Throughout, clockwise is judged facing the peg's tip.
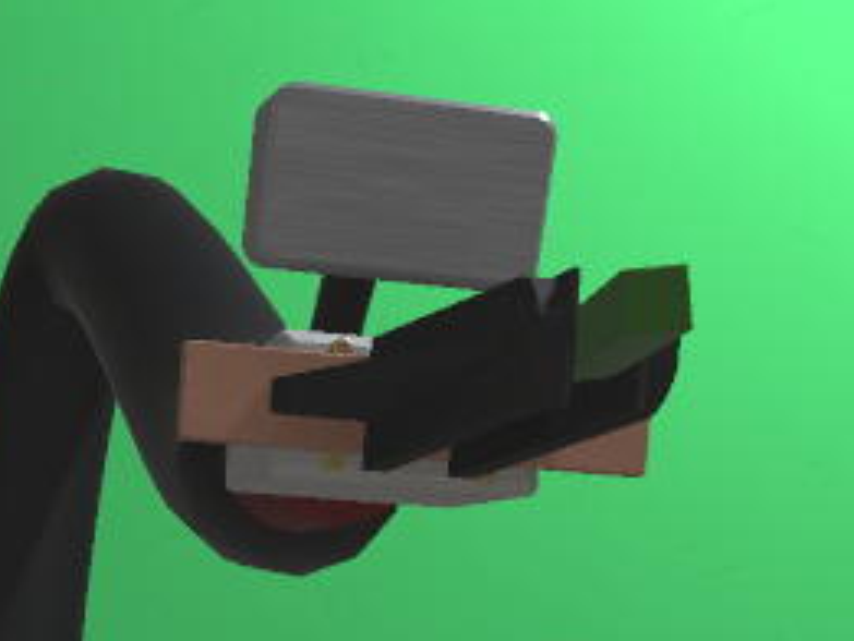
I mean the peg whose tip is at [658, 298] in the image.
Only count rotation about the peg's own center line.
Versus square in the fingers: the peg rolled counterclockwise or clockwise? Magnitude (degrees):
9° counterclockwise
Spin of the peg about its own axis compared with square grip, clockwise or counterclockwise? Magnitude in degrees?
9° counterclockwise
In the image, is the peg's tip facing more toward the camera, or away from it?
Toward
